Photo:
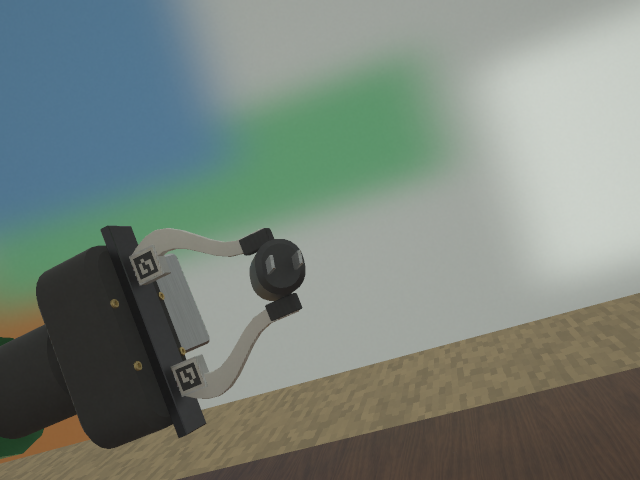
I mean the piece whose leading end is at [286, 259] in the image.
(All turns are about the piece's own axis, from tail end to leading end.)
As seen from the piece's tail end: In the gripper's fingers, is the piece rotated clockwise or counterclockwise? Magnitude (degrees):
11 deg counterclockwise
